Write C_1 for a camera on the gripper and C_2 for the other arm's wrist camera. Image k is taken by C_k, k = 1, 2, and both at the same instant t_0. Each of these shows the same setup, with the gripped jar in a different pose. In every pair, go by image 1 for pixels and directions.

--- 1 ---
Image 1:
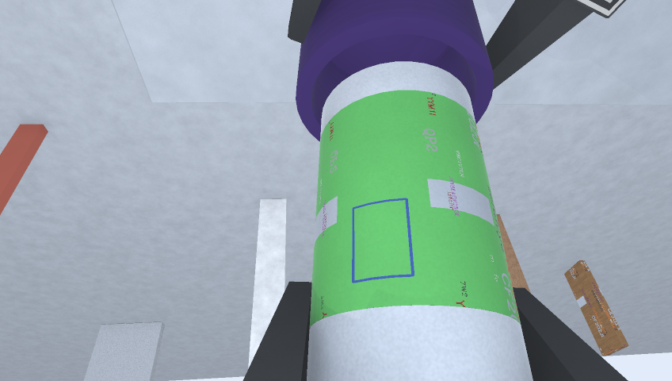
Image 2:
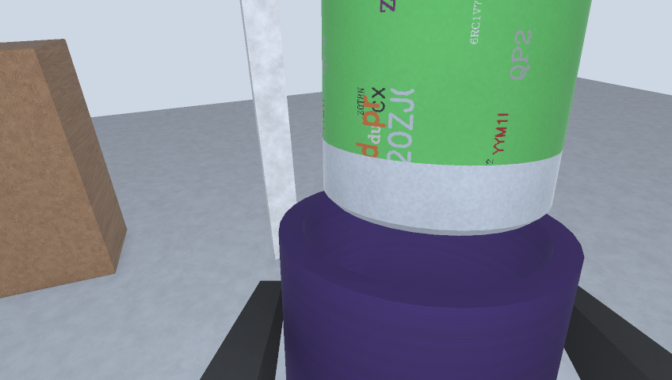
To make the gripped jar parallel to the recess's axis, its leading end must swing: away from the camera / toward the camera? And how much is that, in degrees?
Toward, 0.1°

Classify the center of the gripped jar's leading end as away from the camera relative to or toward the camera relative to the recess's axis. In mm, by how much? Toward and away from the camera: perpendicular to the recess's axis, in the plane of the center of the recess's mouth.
Toward, 3 mm

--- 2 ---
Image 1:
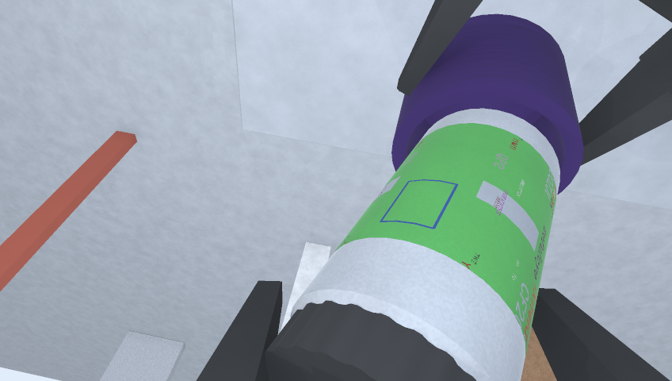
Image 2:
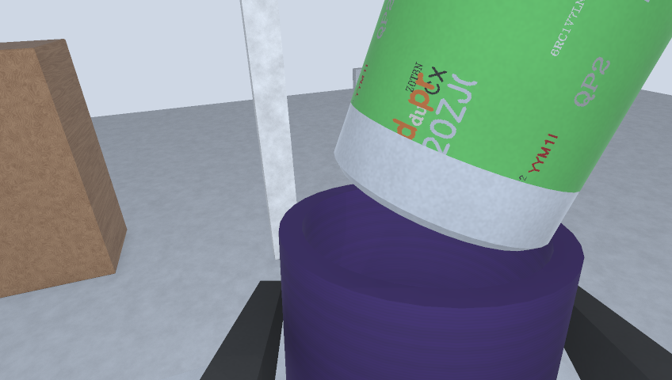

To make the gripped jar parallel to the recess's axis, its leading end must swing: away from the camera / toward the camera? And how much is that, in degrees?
Toward, 13.5°

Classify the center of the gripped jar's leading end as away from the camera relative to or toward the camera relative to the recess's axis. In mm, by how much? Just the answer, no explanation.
Toward, 5 mm
